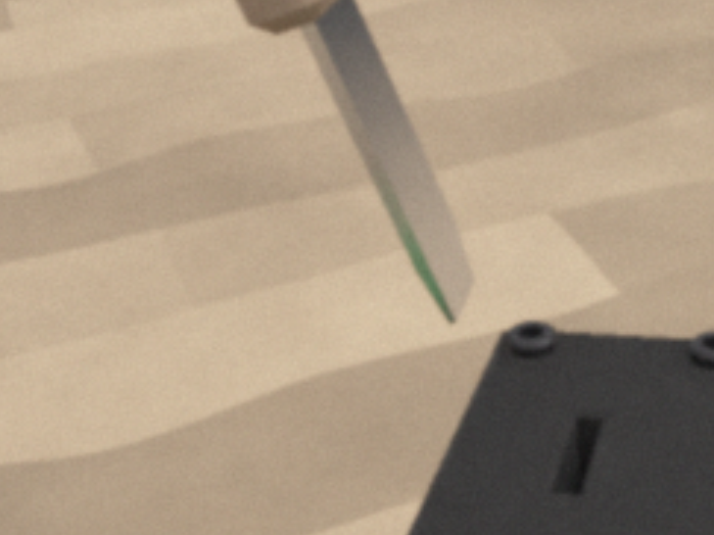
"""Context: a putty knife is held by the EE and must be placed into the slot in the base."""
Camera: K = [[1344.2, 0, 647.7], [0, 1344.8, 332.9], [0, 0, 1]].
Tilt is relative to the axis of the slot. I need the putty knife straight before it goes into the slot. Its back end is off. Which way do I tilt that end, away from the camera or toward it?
Toward the camera.

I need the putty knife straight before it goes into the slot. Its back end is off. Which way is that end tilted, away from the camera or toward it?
Away from the camera.

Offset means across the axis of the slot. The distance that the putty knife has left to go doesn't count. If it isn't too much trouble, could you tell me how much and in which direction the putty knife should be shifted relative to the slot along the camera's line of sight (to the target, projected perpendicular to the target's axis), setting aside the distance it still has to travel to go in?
19.7 mm toward the camera

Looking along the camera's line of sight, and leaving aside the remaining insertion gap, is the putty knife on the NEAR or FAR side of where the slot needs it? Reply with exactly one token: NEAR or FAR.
FAR

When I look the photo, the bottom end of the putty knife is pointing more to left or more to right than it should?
right

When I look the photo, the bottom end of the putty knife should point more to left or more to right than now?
left

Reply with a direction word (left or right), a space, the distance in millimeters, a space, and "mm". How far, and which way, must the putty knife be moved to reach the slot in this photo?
right 11.5 mm

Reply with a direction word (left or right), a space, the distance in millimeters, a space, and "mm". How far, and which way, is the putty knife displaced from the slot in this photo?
left 11.5 mm
